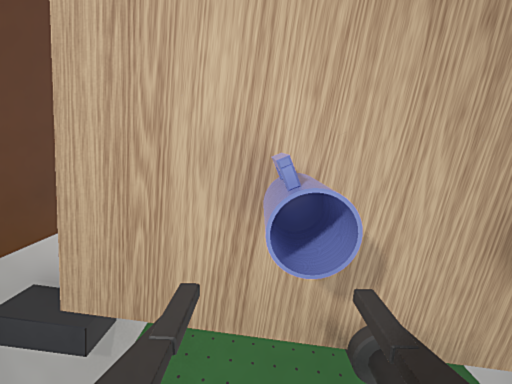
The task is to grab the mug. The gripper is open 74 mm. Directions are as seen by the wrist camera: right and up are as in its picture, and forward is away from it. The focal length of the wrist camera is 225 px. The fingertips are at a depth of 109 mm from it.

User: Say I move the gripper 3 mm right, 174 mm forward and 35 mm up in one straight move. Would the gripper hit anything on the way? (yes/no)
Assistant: yes

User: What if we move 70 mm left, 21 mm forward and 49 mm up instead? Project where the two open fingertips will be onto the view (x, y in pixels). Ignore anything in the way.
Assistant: [88, 189] and [216, 193]

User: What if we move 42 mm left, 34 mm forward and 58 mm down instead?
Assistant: [148, 357] and [264, 361]

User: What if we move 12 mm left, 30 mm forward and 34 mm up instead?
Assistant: [192, 214] and [311, 218]

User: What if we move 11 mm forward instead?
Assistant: [205, 280] and [343, 285]
